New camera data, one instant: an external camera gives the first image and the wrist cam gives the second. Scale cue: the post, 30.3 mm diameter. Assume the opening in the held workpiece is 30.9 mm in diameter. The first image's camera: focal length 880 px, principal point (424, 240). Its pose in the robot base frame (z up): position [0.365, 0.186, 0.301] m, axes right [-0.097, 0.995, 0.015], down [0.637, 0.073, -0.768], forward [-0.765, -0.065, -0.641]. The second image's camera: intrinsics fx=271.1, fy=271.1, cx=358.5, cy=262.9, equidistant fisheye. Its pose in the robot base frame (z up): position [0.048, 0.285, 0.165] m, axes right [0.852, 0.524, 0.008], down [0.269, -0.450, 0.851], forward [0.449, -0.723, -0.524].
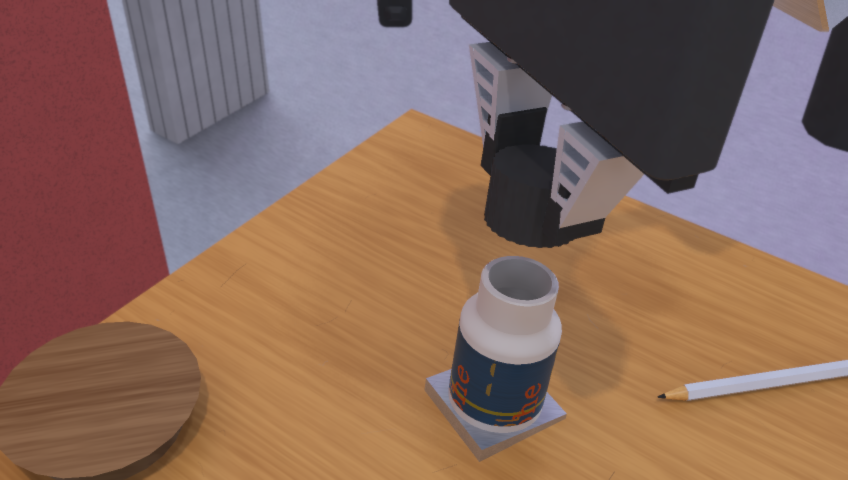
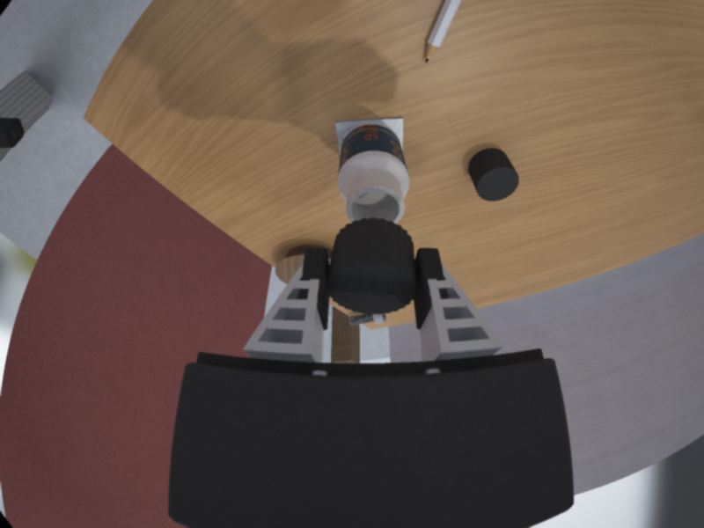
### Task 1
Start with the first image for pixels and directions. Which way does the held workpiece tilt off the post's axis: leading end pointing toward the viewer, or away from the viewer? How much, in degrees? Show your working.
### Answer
If it were straight, the held workpiece would be seen about 55° from end-on
It's seen about 61° from end-on
Its rear end leans 61 - 55 = 6° away from the viewer, so its leading end points toward the viewer
Final answer: 6° toward
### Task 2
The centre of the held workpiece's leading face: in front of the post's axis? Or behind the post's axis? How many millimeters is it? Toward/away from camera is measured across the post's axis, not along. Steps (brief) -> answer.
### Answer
The first image: leading end at (531, 222), post at (520, 279)
The second image: leading end at (373, 248), post at (375, 210)
Let g be the gap along the axis, d the offset away from the first image's camera, and s the offset to the right in the first image
s ≈ -0.4 mm
In the first image it looks 21.4 mm out along the axis: 0.78 g + 0.62 d = 21.4
In the second image it looks 16.4 mm out along the axis: 0.67 g - 0.51 d - 0.54 s = 16.4
Solving: g = 25.8 mm, d = 2.1 mm
Final answer: 2.1 mm behind
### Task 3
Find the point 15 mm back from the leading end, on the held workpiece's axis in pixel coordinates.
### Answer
(538, 187)
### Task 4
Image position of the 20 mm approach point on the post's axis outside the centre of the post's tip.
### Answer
(528, 238)
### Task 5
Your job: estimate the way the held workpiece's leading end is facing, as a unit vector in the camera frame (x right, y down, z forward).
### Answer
[-0.10, 0.85, 0.52]
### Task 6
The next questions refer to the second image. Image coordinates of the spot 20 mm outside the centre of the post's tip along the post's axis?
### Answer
(377, 239)
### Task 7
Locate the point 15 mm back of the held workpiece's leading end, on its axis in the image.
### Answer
(372, 274)
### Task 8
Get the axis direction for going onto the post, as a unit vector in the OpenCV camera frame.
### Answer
[0.00, -0.80, 0.60]
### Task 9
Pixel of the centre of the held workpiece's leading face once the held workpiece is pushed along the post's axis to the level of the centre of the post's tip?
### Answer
(371, 209)
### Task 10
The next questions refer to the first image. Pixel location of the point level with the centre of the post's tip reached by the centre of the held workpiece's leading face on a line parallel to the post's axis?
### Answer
(519, 275)
